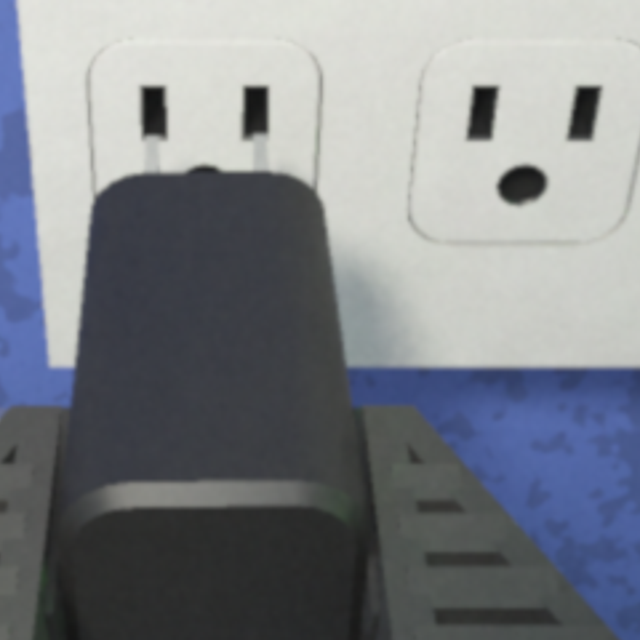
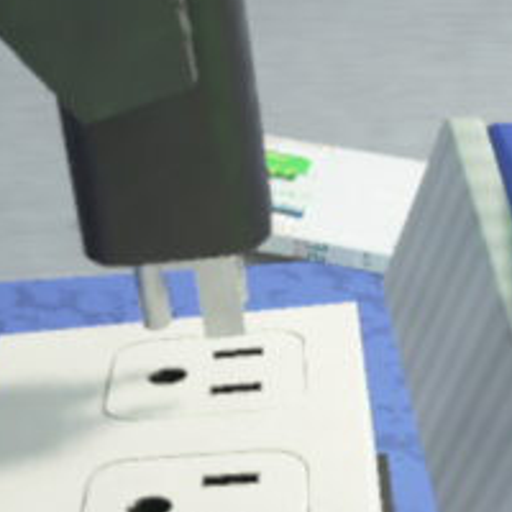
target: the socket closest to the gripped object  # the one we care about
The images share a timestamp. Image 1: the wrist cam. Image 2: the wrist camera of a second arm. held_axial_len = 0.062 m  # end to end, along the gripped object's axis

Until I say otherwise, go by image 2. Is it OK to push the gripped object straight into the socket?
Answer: Yes. It's lined up and straight, so slide it straight in.
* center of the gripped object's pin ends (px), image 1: (206, 190)
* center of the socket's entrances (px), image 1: (204, 147)
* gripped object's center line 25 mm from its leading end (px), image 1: (208, 326)
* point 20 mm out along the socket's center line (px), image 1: (204, 243)
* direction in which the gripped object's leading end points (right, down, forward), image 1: [-0.01, -0.56, 0.83]
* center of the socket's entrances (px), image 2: (204, 373)
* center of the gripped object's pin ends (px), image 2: (194, 322)
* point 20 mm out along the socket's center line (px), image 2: (185, 258)
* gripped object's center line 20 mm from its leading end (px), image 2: (175, 205)
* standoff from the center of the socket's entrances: 9.1 mm
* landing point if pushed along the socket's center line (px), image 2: (202, 373)
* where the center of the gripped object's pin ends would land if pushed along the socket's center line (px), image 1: (206, 149)
